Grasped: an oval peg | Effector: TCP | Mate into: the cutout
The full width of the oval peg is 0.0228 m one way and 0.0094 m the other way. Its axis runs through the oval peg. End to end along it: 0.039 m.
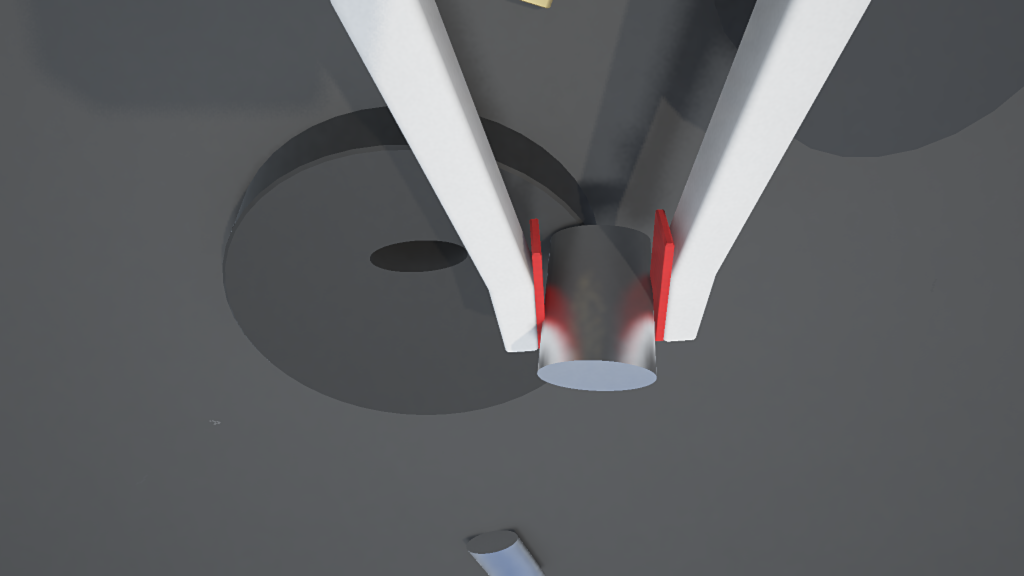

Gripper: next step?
Swing the oval peg's rear end 8° right, pivoting on its leading end. Shift the oval peg 42.3 mm left and 5.1 mm farther from the camera. Then push it straight in.
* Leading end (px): (600, 240)
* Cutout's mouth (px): (418, 256)
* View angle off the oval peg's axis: 42°
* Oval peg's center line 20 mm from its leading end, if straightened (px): (611, 303)
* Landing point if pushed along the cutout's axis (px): (598, 233)
